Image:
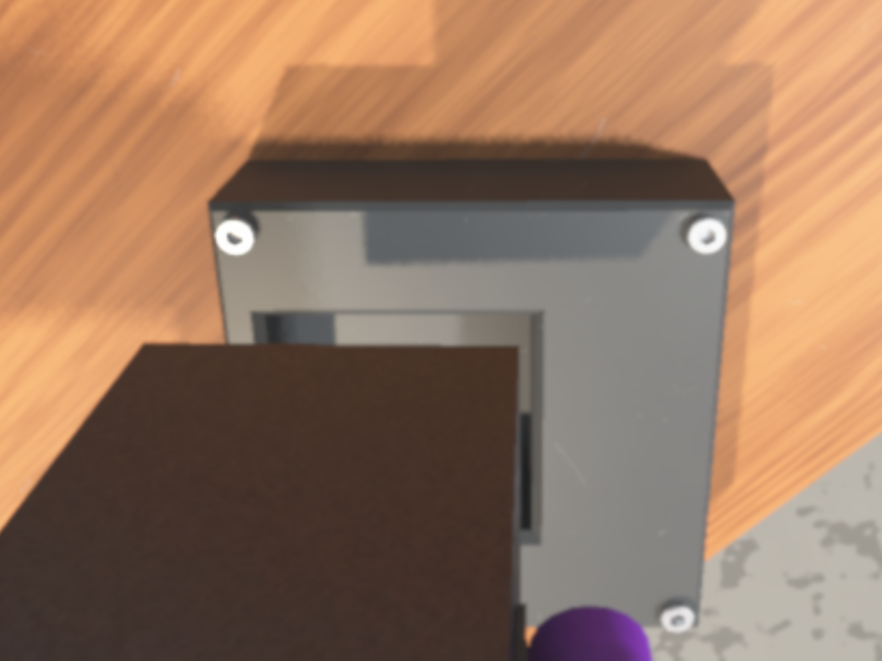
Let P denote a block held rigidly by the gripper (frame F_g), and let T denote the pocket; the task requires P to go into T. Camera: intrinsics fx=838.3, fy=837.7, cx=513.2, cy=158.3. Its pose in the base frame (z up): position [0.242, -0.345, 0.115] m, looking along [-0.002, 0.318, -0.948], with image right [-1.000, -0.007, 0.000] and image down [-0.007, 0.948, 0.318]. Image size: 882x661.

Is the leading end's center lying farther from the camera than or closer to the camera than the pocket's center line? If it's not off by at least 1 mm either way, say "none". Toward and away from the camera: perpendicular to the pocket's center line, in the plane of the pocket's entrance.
closer
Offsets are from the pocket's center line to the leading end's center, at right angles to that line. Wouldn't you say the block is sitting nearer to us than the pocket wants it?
Yes
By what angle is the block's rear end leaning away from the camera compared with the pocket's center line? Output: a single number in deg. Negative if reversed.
3
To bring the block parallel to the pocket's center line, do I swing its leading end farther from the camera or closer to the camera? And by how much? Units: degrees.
3° farther
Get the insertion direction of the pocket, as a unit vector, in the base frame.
[0.00, 0.00, -1.00]
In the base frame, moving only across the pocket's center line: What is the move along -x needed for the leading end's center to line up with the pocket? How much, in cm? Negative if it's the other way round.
0.1
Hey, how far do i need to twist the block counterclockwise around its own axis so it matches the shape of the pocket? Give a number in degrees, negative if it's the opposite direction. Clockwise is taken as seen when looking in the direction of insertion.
0
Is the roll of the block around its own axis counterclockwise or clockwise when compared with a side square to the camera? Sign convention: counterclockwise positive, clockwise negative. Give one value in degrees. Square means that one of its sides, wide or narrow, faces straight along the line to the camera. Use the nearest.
17
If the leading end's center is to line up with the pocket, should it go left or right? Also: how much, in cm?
0.7 cm right
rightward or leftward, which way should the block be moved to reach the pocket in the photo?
rightward
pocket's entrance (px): [403, 434]
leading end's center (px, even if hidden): [346, 487]
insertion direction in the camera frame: [0.00, -0.32, 0.95]
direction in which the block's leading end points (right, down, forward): [0.03, -0.37, 0.93]
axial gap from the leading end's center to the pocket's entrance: 4.5 cm
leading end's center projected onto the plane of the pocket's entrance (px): [391, 323]
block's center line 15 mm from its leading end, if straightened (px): [323, 573]
